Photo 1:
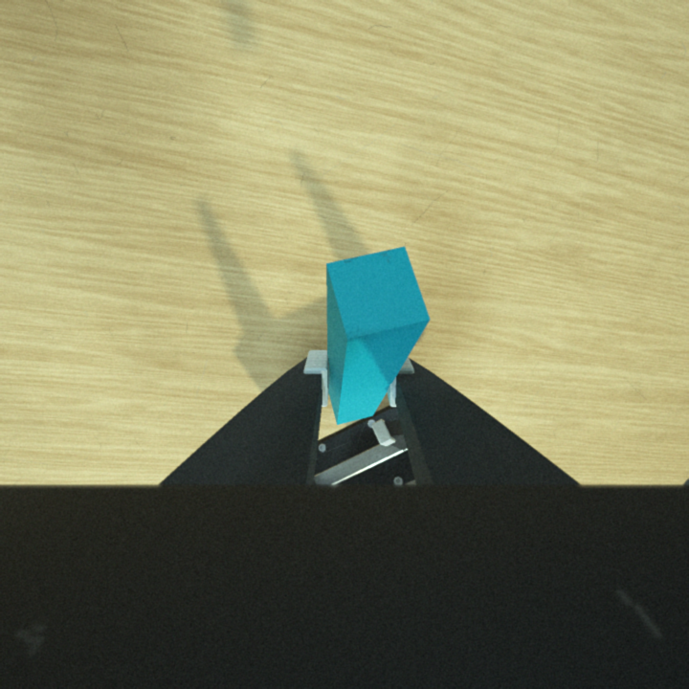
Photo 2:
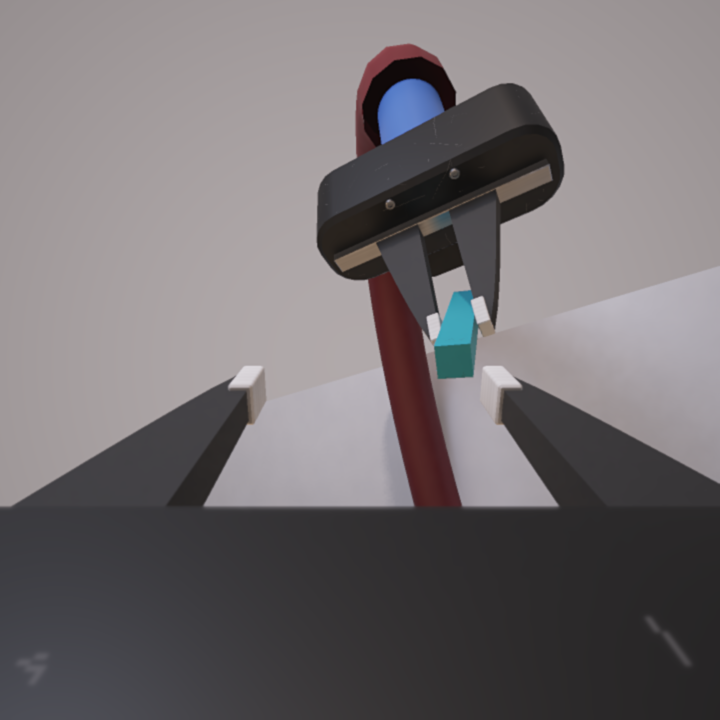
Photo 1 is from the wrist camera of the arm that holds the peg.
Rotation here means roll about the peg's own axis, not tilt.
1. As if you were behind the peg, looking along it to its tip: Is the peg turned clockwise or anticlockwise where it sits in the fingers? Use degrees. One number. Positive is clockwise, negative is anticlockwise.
-15
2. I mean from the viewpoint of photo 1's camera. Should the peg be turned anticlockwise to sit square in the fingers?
no
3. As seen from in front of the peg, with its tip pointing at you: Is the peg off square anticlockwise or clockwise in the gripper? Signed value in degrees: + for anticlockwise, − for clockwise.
-15
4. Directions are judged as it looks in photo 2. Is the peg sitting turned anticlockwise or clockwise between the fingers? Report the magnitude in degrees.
15° clockwise
